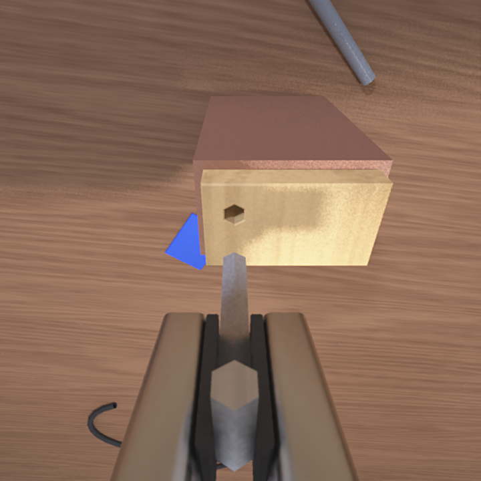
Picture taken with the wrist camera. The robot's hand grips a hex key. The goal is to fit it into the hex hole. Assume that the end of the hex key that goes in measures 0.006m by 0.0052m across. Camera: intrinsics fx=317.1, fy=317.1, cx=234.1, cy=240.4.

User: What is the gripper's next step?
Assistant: It's lined up and straight, so slide it straight in.

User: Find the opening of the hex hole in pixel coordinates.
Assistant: (234, 215)

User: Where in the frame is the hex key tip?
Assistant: (234, 261)

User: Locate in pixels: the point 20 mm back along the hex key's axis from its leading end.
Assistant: (234, 331)

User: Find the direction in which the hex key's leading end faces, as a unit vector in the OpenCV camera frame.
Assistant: [0.00, -0.58, 0.81]

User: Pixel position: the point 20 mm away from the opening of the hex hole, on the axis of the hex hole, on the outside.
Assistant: (234, 259)

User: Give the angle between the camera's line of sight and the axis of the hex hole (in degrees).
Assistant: 31

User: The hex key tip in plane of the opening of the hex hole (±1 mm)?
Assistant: No

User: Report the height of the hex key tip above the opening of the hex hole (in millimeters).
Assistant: 20.9

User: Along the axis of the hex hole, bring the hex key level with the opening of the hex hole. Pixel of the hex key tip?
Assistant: (234, 214)
